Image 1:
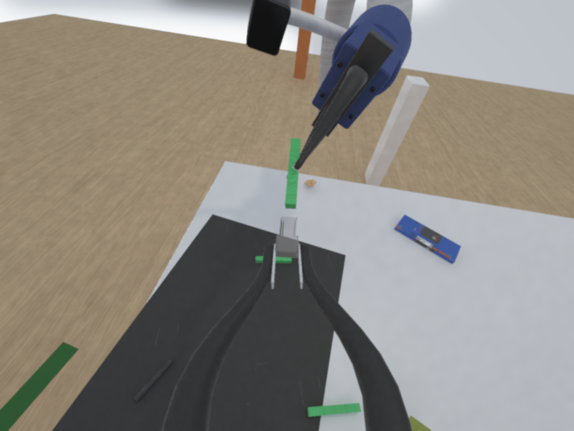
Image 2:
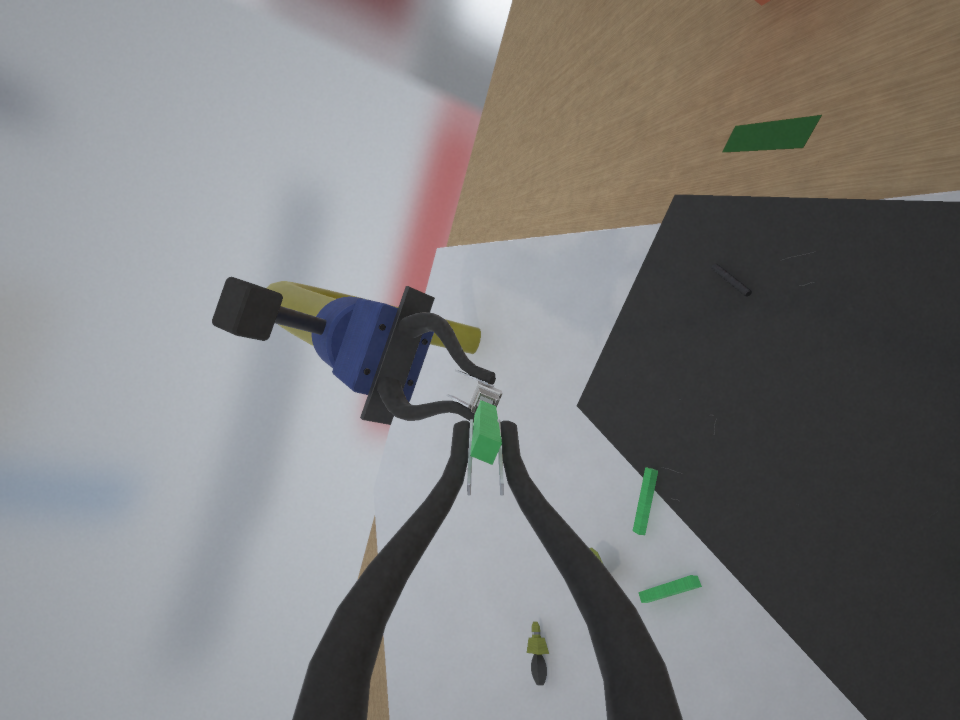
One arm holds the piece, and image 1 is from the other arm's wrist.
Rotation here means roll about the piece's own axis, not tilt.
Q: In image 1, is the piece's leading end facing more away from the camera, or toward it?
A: toward

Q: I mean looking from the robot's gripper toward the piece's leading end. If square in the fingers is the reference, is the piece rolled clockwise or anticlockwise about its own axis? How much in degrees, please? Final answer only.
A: 23° clockwise
